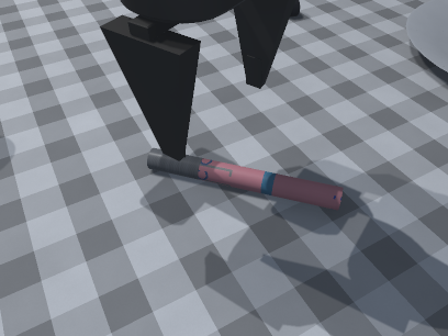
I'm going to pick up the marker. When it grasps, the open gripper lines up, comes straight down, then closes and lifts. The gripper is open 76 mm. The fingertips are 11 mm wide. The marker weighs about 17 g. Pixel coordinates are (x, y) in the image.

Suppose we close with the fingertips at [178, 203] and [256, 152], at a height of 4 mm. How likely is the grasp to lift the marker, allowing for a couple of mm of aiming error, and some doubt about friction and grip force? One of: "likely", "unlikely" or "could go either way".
likely
